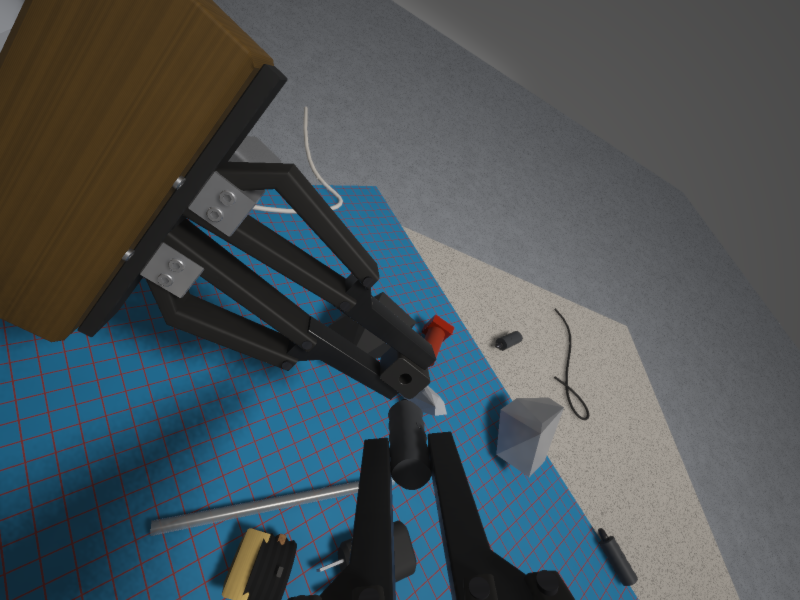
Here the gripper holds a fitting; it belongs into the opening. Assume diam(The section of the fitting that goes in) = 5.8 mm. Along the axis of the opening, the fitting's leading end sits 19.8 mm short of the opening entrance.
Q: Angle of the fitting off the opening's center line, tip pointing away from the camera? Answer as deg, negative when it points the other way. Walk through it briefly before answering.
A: If it were straight, the fitting would be seen about 40° from end-on
It's seen about 34° from end-on
Its tail end leans 40 - 34 = 6° toward the camera, so its tip points away from the camera
=> 6
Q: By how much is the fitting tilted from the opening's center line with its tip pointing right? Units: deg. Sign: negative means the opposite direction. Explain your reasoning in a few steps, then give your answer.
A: Tip at (404, 402)
30 mm back along its center line: (408, 449)
If it were straight, that would be at (407, 455)
The difference has a component of 1.4 px right
At about 2.7 px/mm, that's 1.4 / 2.7 = 0.5 mm
Its tail end leans asin(0.5 / 30) = 1° that way, so its tip points left
=> -1
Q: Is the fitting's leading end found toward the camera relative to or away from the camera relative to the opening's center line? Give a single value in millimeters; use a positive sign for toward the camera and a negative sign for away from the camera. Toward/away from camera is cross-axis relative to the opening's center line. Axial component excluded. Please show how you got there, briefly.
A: Tip at (404, 402), opening at (405, 379)
Gap along the axis ≈ 19.8 mm
Pushed straight in, it lands at (402, 375)
Its miss has a component of 4.0 px toward the camera
Scale that way ≈ 1.67 px/mm
Offset = 4.0 / 1.67 = 2.4 mm
=> 2.4
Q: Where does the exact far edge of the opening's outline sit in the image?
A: (405, 384)
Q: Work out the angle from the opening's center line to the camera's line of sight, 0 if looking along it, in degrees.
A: 36 degrees
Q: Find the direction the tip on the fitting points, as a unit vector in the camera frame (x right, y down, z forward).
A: [-0.05, -0.33, 0.94]
